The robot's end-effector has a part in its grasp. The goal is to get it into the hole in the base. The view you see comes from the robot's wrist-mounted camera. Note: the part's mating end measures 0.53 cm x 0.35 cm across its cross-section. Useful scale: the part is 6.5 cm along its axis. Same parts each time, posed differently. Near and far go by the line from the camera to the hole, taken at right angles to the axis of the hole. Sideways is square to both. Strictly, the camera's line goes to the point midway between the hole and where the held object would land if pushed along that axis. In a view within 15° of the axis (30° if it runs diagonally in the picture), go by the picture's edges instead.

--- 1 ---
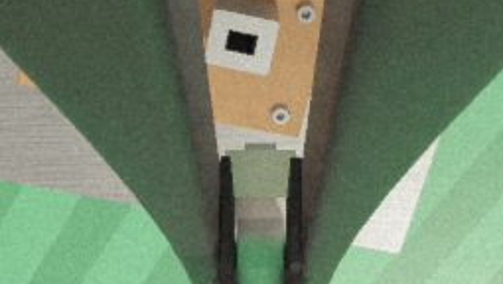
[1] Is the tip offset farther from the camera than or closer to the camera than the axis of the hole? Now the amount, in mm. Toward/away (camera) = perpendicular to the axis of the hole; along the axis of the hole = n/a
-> 0.6 mm farther
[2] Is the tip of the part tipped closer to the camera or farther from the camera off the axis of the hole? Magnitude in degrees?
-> 0.0°
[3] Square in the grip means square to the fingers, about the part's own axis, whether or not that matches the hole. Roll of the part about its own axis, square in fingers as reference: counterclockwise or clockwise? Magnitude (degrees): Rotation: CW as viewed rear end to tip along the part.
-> 0.0°
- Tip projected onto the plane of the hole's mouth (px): (261, 46)
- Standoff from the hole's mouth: 46.7 mm

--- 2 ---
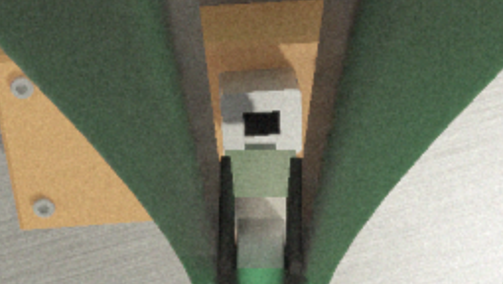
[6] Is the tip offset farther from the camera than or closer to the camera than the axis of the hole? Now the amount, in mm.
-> 2.6 mm farther
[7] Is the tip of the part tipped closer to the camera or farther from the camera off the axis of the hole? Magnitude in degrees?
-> 0.0°
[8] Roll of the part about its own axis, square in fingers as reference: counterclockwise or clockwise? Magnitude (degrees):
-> 0.0°
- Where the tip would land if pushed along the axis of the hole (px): (258, 138)
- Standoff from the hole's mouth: 5.0 mm

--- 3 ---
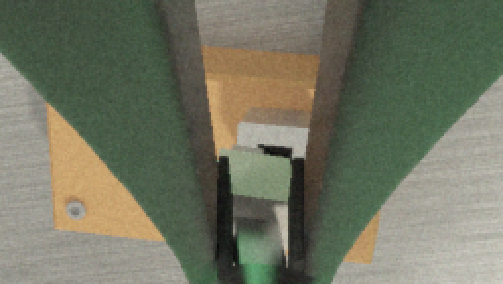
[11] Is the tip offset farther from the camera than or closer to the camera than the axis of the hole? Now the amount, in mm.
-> 1.4 mm closer
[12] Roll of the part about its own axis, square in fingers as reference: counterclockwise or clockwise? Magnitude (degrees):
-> 11.7° clockwise
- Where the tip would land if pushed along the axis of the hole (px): (255, 138)
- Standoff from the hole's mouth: 8.6 mm

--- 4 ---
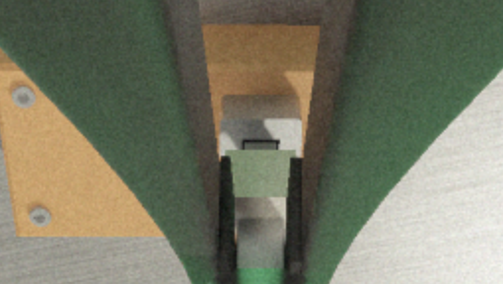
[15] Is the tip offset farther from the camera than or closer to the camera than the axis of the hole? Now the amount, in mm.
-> 0.0 mm
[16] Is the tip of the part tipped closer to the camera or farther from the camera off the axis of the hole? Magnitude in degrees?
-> 0.0°
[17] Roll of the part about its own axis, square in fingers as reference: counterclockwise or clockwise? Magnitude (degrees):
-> 0.0°
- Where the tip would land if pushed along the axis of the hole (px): (260, 151)
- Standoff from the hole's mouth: 0.2 mm

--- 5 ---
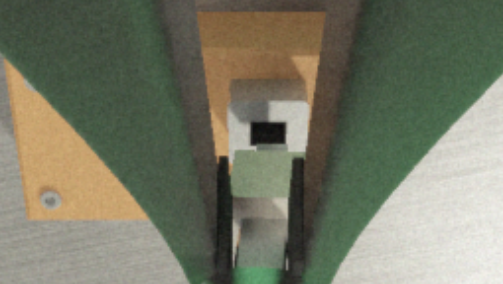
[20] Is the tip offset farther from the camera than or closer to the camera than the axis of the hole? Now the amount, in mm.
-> 1.1 mm farther
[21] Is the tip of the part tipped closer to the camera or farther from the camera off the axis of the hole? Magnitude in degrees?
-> 0.3° farther
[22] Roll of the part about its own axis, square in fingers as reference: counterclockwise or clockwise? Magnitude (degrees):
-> 0.0°
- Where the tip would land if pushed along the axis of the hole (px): (272, 139)
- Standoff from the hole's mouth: 5.0 mm

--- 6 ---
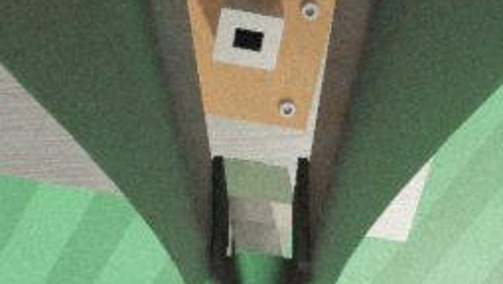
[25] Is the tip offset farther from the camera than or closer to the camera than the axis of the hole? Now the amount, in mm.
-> 1.2 mm farther
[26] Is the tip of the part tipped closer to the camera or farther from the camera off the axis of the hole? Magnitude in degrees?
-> 6.4° farther
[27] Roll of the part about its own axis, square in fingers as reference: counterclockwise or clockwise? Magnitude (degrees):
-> 10.7° clockwise
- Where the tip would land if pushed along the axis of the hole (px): (249, 45)
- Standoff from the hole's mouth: 55.4 mm

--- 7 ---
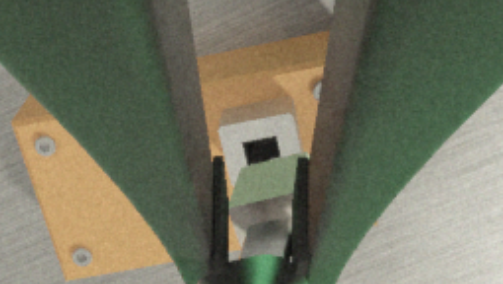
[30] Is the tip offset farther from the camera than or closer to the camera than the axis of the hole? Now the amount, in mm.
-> 1.9 mm closer
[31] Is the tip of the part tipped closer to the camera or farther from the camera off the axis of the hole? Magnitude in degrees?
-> 1.5° closer
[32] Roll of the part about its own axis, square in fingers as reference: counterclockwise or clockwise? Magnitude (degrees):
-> 17.8° counterclockwise
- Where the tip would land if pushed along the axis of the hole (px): (287, 141)
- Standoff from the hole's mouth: 10.7 mm
